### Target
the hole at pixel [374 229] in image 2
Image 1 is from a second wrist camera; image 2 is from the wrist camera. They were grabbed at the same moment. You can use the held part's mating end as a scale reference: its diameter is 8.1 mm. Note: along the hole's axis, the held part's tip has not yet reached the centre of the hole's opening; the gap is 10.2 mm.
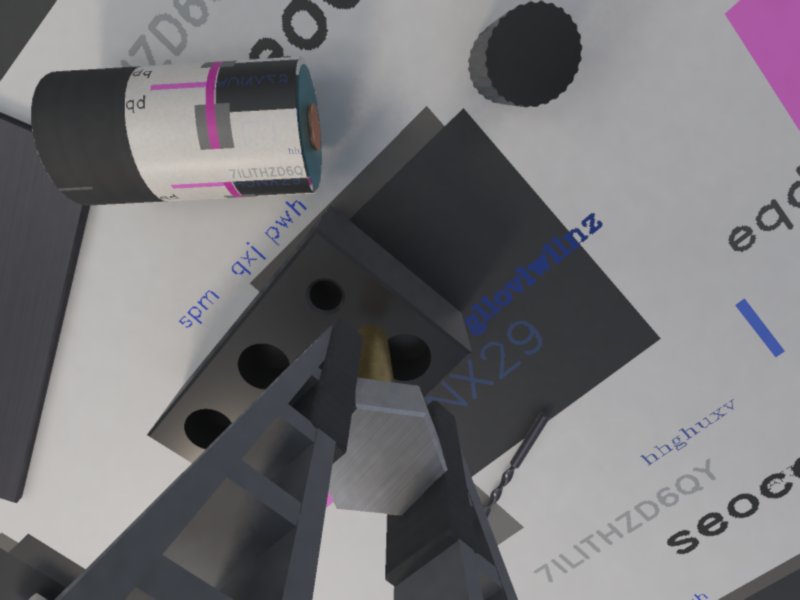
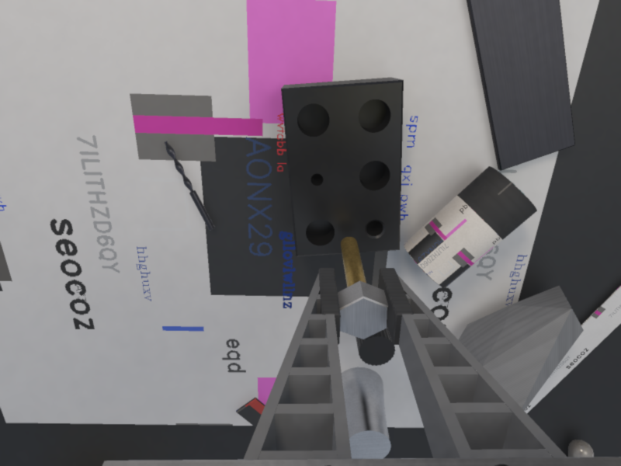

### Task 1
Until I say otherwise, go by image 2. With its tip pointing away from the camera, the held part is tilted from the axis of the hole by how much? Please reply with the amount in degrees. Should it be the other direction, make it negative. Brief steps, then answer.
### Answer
Tip at [348, 243]
50 mm back along its center line: [362, 313]
If it were straight, that would be at [362, 300]
The difference has a component of 13.5 px farther from the camera
At about 2.26 px/mm, that's 13.5 / 2.26 = 6.0 mm
Its back end leans asin(6.0 / 50) = 7° that way, so its tip points closer to the camera
Answer: -7
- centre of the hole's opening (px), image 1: [325, 296]
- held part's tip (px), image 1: [370, 339]
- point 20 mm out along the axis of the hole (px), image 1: [313, 329]
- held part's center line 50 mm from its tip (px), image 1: [379, 451]
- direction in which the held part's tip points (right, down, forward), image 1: [-0.08, -0.28, 0.96]
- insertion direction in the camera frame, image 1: [0.00, -0.37, 0.93]
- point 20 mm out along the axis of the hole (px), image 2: [381, 245]
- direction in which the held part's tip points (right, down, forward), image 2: [-0.02, -0.50, 0.86]
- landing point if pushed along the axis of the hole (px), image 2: [346, 235]
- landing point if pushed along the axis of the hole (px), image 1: [372, 322]
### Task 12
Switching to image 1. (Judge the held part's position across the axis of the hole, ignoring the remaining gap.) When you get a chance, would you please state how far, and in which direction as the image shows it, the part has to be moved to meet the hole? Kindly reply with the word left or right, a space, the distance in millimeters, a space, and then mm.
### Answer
left 13.8 mm
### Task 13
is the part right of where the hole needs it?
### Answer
yes
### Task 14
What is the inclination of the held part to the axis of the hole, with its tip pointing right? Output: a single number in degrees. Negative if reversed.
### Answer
-3
